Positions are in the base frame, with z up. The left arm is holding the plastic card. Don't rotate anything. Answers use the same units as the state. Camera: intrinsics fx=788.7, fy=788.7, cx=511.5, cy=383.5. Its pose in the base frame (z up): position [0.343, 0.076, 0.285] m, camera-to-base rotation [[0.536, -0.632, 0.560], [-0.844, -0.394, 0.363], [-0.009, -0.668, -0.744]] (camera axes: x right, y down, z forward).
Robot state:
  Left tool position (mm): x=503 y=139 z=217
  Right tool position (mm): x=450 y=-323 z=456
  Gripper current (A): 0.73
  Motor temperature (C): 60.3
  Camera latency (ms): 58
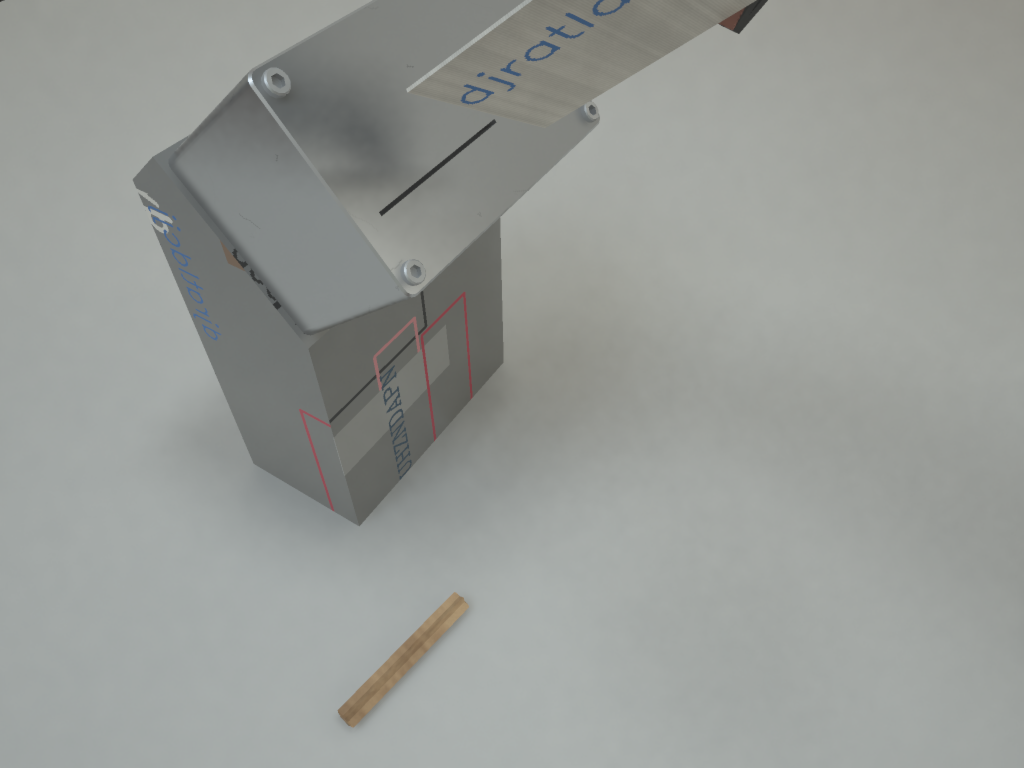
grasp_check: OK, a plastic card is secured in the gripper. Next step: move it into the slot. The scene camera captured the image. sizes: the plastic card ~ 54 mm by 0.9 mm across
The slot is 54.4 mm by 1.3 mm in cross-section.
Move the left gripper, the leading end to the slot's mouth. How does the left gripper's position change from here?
x=3 y=16 z=-22

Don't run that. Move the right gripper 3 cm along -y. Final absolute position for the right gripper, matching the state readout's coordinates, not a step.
x=450 y=-353 z=456
